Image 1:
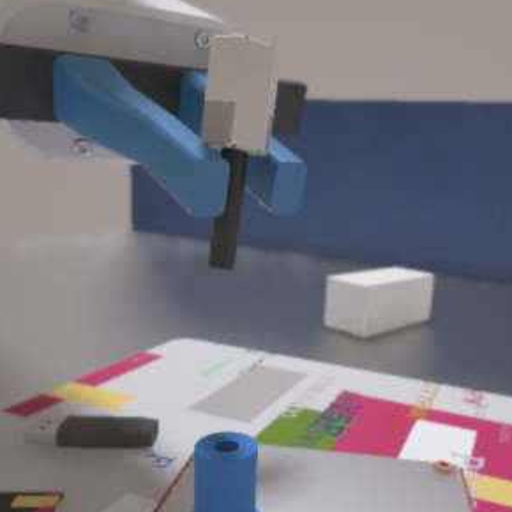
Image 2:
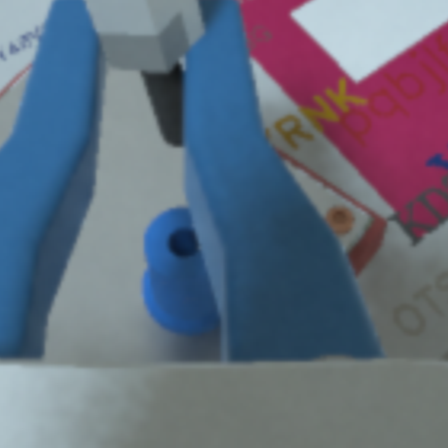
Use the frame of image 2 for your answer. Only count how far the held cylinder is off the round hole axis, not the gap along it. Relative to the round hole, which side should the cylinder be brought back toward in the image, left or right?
Left
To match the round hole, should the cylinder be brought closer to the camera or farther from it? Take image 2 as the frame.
Farther
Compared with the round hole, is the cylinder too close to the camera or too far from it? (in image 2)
Too close
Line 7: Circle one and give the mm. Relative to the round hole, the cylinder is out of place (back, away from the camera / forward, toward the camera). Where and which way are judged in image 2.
Forward, toward the camera, 1.8 mm
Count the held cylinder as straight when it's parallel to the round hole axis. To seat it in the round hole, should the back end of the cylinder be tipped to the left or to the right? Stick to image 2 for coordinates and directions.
right
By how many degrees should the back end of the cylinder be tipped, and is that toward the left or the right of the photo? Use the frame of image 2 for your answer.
6°, toward the right.
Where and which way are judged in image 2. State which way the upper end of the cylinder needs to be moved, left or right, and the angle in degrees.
Right, 6 degrees
